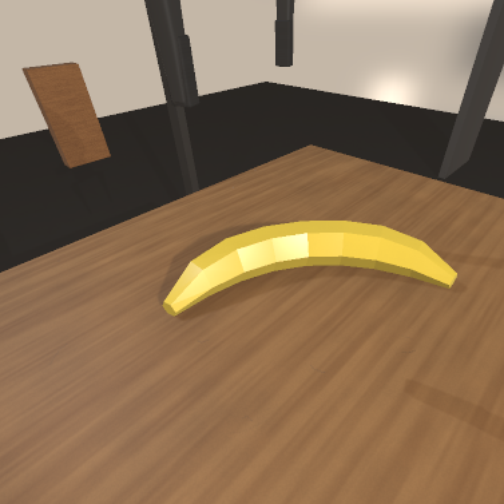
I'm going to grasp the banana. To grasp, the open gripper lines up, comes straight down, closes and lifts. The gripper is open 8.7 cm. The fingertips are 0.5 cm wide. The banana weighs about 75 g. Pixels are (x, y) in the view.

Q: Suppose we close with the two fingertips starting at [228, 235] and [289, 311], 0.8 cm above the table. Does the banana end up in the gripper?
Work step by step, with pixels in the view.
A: Way in: clear.
The fingers overlap it by 1.7 cm from their tips.
Width at the pads: 2.7 cm
Once gripped, the pads press on it head-on.
Weight: about 75 g
Center of mass: [307, 253], 3.7 cm horizontally from the middle of where it's gripped
The pads can hold that.
Answer: Yes.
